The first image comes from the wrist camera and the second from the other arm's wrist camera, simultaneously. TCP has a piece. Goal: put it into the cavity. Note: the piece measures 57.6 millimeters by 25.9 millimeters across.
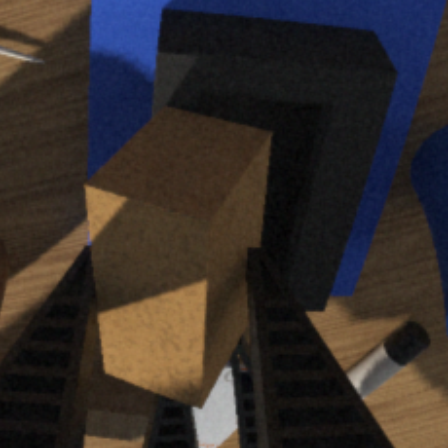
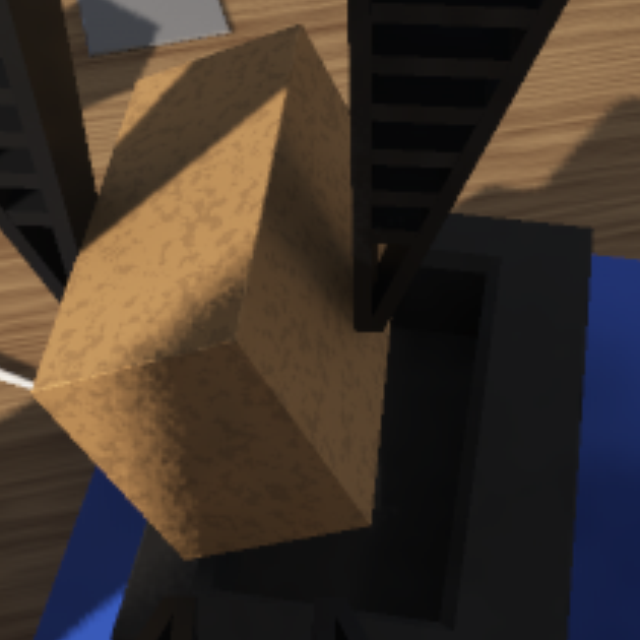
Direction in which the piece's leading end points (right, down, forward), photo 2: [0.42, 0.65, 0.64]
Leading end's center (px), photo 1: (212, 219)
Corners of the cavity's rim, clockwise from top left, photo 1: (198, 97), (324, 109), (279, 290), (176, 284)
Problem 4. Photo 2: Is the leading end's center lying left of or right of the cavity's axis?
Left
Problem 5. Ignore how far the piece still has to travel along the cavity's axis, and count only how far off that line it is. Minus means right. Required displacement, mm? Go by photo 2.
-8 mm
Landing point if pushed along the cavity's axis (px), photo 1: (211, 202)
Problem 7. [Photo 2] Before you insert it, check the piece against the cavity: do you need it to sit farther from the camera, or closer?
Closer
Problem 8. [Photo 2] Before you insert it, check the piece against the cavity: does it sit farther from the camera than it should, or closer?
Farther
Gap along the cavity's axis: 6 mm
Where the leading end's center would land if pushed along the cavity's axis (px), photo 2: (304, 398)
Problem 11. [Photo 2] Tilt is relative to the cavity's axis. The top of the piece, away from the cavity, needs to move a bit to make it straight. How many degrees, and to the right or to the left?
23.7° to the right
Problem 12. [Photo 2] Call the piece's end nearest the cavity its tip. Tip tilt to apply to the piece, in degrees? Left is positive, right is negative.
+23.7°
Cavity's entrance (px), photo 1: (243, 205)
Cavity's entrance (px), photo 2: (361, 407)
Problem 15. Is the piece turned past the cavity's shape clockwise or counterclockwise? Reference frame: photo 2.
counterclockwise
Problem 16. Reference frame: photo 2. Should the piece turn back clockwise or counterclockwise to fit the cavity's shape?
clockwise
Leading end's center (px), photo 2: (302, 369)
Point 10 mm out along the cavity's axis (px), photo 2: (361, 361)
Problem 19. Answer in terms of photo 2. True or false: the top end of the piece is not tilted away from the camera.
False
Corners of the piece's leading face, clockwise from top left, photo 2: (250, 250), (402, 207), (371, 526), (185, 560)
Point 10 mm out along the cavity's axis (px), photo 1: (246, 231)
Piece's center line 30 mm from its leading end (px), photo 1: (157, 297)
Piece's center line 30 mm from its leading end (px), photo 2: (196, 216)
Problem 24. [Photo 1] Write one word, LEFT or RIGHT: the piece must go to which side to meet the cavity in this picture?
RIGHT
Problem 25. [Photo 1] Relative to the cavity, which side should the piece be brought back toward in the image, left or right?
Right
